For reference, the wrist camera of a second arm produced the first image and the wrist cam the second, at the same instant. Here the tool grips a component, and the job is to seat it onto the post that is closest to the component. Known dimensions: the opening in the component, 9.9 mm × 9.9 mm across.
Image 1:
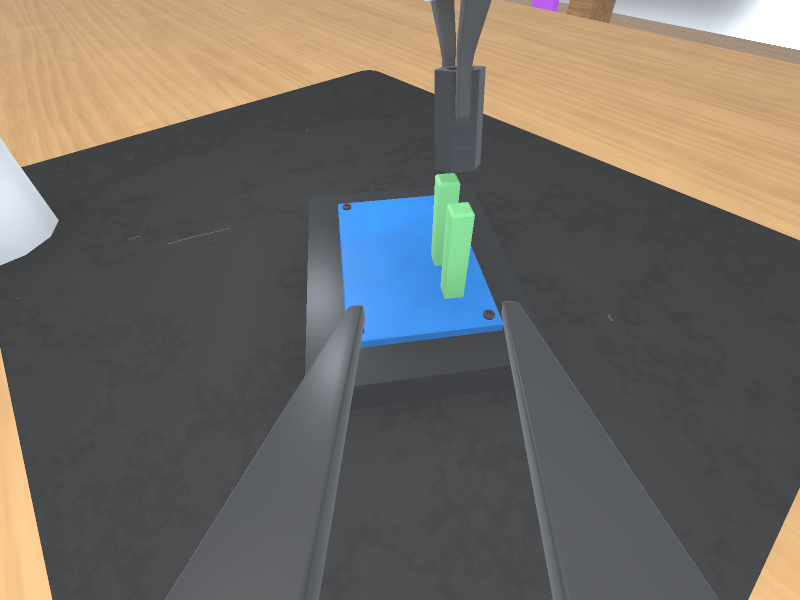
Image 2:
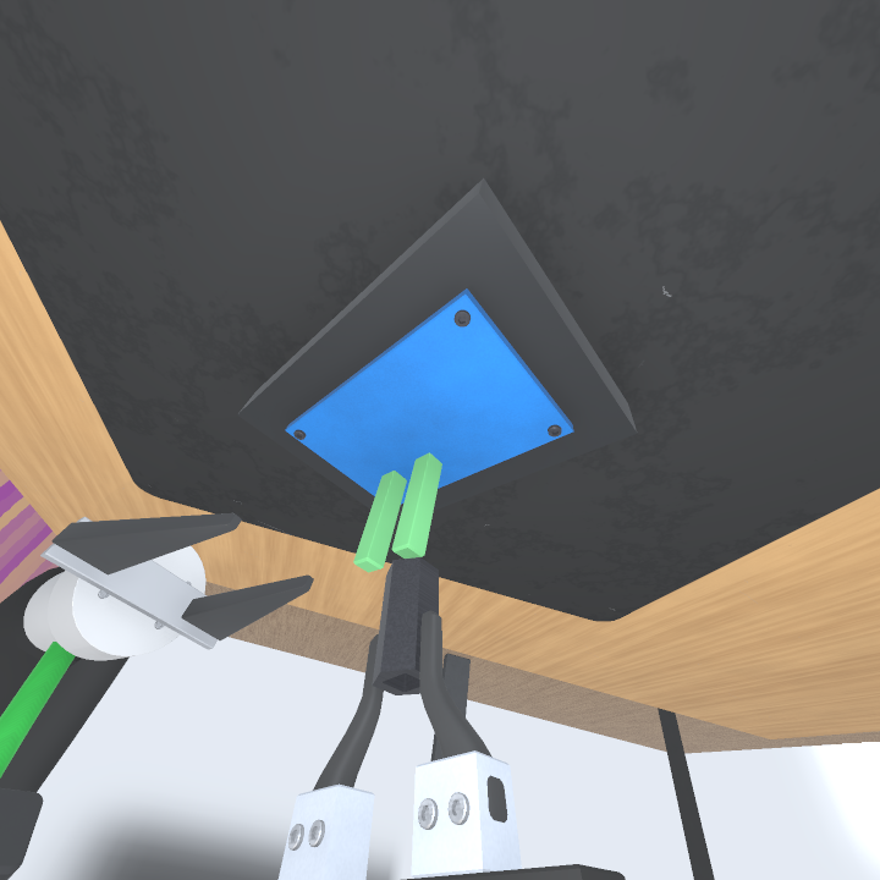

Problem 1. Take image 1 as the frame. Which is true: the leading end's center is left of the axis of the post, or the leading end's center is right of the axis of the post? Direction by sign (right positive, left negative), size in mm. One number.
3.8
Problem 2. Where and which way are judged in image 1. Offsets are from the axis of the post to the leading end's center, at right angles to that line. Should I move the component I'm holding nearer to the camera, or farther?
I should move it nearer.
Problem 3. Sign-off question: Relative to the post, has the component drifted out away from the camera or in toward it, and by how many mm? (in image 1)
Out away from the camera, 1.2 mm
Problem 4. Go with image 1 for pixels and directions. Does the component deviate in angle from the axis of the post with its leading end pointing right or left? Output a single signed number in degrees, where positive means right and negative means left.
4
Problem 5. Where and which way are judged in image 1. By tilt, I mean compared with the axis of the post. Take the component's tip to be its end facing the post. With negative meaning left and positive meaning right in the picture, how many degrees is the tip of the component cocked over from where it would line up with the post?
4°
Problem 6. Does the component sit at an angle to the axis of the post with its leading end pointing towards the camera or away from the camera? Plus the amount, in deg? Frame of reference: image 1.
towards, 11°
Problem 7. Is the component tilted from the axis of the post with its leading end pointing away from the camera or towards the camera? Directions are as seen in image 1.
towards
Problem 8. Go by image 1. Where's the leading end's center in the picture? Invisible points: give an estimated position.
[457, 166]
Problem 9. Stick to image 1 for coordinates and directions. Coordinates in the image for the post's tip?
[447, 177]
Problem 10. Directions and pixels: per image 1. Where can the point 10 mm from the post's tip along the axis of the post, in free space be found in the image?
[449, 156]
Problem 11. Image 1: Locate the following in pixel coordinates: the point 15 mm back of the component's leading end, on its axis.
[458, 129]
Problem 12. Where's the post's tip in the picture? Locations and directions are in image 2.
[407, 554]
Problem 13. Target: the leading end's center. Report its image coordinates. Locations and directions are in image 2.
[412, 572]
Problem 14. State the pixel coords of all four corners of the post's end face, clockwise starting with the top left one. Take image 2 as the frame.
[393, 551], [407, 547], [422, 557], [407, 561]
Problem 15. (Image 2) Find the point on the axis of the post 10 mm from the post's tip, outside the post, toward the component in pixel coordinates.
[401, 579]
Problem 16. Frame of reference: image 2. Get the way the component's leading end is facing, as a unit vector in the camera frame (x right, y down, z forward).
[0.00, -0.60, 0.80]
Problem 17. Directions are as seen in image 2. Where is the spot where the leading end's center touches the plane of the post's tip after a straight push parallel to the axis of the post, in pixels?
[414, 559]
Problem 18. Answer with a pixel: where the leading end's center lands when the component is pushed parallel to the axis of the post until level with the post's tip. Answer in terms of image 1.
[456, 177]
